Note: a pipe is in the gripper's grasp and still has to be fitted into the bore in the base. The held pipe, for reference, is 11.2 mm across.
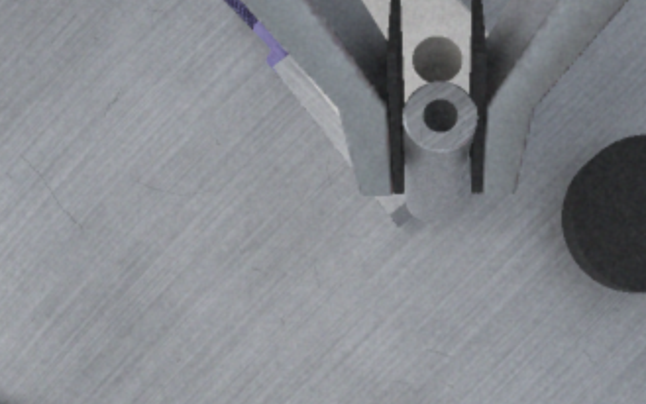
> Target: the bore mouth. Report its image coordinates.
(437, 59)

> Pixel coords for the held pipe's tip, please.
(430, 197)

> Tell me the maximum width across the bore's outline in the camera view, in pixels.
50 px

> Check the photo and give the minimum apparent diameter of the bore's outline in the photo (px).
48 px

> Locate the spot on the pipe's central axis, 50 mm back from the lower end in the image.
(437, 136)

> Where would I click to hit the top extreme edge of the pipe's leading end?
(430, 173)

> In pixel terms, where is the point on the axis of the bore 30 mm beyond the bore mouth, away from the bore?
(437, 18)

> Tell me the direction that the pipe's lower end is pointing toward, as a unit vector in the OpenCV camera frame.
[-0.06, 0.15, 0.99]

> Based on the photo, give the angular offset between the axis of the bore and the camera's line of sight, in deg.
16 degrees

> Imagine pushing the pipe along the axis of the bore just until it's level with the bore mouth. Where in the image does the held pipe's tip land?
(430, 200)

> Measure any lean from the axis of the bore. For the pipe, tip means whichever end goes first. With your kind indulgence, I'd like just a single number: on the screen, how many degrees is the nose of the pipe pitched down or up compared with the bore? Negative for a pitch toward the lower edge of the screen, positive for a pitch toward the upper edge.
-5°

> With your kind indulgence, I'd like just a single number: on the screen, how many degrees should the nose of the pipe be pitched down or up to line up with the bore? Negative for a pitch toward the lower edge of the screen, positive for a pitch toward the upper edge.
+5°

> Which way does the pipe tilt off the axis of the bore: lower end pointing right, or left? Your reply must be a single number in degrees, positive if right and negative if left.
-2

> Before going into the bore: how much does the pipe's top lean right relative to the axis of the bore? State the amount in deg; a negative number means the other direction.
2

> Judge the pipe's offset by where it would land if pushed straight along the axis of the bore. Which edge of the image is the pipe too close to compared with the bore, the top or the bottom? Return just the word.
bottom

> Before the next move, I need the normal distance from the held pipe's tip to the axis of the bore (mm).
34.0 mm
